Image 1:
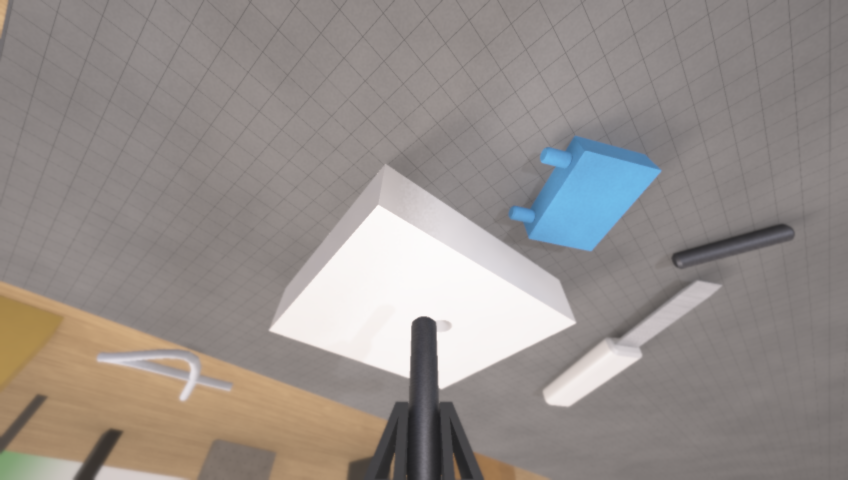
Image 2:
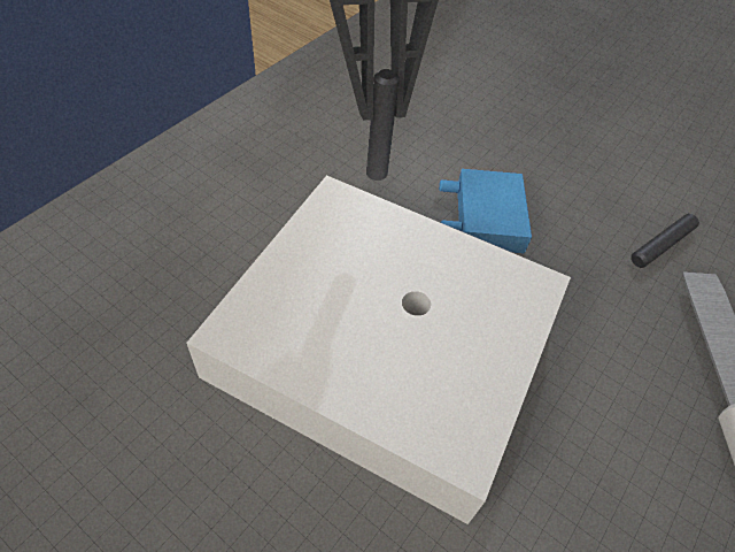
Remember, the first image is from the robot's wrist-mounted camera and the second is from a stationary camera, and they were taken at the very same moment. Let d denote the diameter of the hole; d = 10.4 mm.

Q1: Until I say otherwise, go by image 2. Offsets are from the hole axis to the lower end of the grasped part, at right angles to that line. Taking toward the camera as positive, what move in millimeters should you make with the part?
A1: 36 mm

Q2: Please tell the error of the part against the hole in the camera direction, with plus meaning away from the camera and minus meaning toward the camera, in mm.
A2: +36 mm

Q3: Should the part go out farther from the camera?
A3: No

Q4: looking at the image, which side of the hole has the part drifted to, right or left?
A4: left

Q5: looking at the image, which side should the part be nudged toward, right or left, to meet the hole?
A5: right

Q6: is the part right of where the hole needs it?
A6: no
